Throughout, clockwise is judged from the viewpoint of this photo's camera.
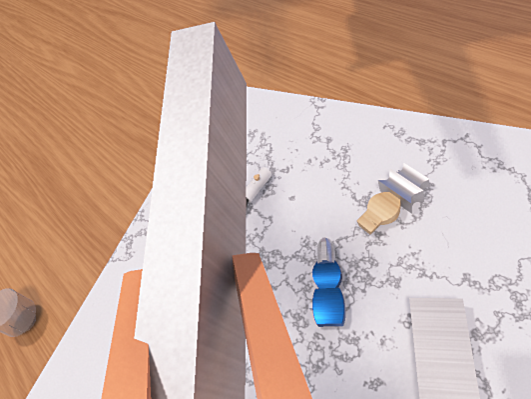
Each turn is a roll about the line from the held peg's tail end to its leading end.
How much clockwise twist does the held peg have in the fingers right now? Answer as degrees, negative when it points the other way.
-19.4

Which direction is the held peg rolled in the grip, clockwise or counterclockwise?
counterclockwise
